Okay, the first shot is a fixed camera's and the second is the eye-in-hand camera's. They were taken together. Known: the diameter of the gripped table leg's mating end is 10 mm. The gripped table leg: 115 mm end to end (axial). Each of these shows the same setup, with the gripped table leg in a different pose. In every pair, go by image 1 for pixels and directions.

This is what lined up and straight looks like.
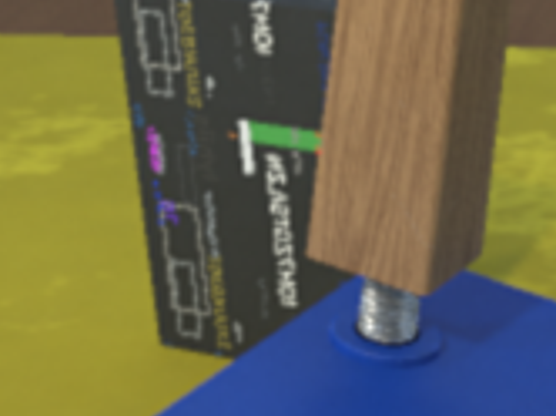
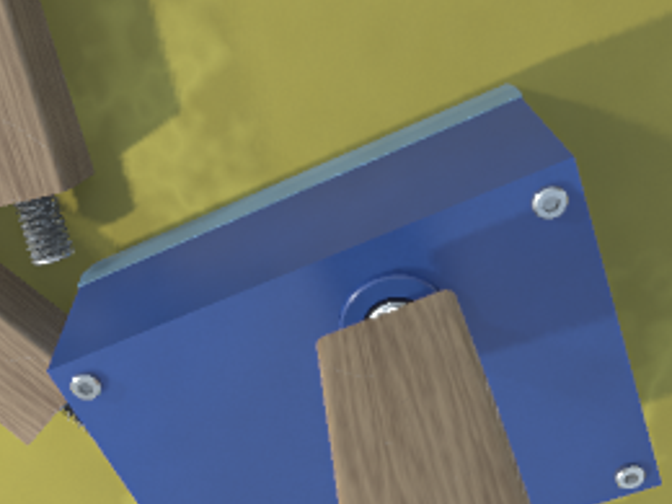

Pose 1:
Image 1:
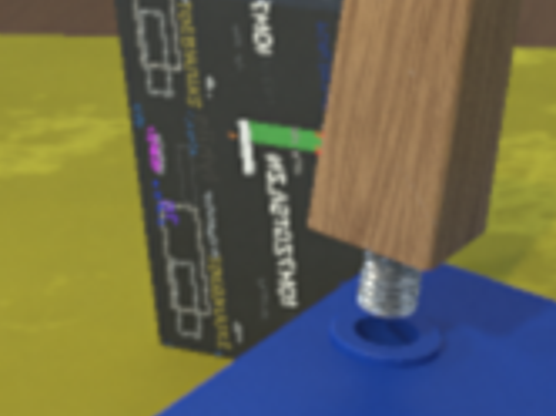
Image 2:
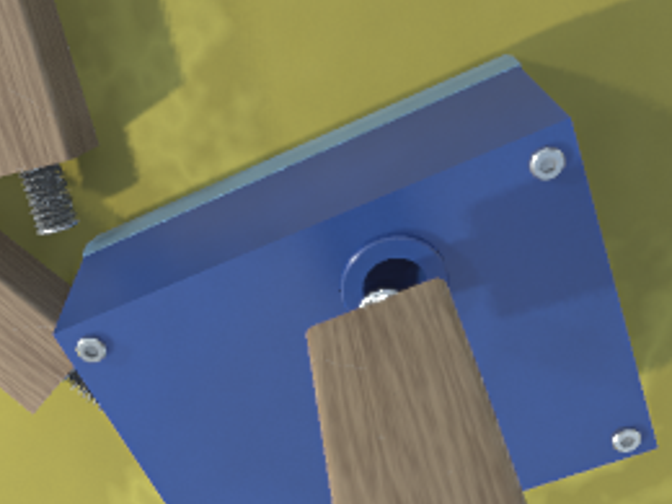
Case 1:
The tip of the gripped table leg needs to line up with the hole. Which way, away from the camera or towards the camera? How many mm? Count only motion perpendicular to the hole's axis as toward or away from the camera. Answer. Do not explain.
away, 3 mm

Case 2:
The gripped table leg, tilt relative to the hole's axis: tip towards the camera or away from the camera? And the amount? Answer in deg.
0°

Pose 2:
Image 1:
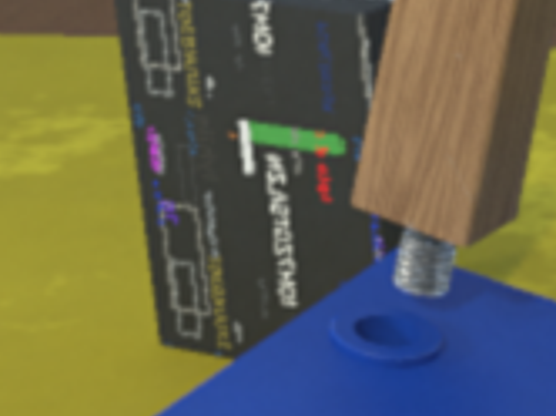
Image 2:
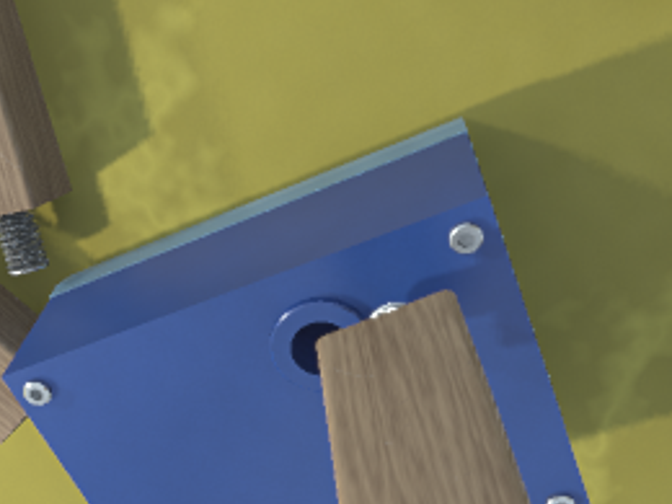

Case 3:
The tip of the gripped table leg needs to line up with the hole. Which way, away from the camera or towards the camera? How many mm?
towards, 14 mm

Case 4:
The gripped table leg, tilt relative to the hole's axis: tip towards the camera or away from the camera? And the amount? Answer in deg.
towards, 3°
